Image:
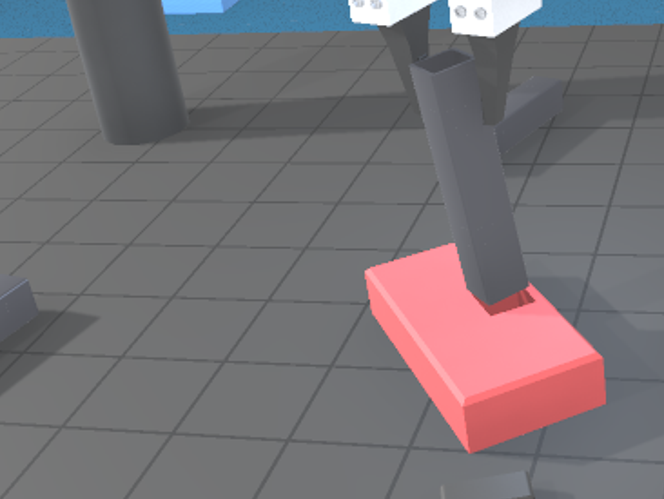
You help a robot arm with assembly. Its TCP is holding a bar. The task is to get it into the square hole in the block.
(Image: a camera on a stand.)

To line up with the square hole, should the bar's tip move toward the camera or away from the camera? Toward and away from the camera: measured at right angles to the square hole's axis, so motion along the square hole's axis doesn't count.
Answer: Toward
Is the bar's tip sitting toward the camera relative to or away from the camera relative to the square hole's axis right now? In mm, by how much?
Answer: Away, 2 mm
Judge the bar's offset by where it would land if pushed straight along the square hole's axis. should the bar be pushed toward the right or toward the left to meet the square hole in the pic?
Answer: toward the right
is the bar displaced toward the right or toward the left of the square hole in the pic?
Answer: toward the left
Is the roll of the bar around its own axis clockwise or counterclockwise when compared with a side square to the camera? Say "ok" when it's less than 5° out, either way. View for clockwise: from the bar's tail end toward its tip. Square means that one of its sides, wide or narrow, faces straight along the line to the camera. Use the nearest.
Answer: Counterclockwise
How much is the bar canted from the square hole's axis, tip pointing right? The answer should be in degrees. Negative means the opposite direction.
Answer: 6
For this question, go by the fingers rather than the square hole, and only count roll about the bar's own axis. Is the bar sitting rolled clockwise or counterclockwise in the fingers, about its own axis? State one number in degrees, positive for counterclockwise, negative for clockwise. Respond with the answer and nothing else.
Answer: -29
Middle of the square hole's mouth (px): (503, 297)
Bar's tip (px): (497, 287)
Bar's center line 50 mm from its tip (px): (471, 179)
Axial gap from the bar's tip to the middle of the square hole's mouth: 4 mm
